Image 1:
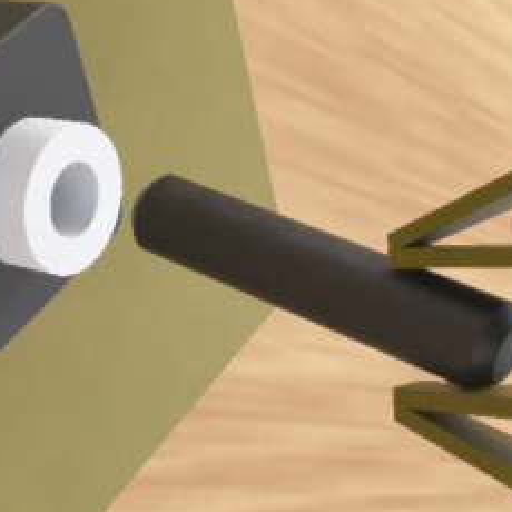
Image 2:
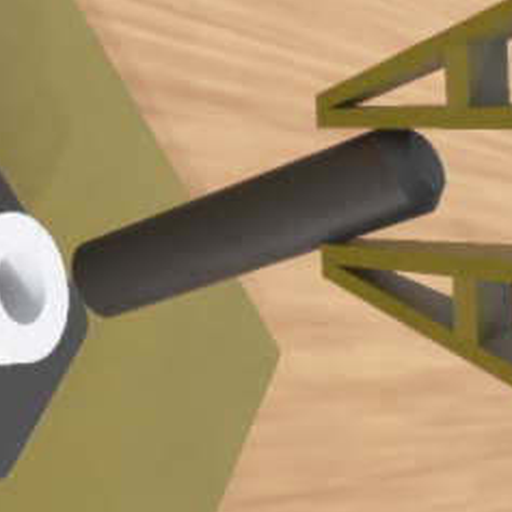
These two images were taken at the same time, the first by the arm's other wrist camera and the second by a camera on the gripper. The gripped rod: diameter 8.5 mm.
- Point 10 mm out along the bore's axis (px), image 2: [94, 277]

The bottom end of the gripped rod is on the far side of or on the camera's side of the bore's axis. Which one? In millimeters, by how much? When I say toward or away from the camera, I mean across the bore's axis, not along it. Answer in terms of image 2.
Camera's side, 0.3 mm

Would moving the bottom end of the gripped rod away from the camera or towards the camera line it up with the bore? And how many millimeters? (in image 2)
Away, 0.3 mm
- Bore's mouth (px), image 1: [74, 200]
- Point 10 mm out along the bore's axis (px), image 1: [150, 213]

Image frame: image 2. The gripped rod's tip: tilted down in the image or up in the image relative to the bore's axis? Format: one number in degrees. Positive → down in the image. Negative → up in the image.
+11
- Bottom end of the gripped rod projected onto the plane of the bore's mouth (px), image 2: [20, 291]
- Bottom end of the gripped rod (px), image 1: [148, 207]
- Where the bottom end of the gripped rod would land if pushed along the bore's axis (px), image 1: [77, 195]
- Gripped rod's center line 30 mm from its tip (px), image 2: [338, 193]
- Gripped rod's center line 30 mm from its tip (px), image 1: [415, 315]

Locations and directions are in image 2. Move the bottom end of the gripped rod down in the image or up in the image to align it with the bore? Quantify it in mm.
Up, 0.5 mm

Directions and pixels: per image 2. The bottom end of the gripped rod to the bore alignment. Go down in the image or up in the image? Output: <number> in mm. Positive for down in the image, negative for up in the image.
-0.5
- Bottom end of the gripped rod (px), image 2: [88, 283]
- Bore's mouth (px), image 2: [21, 286]
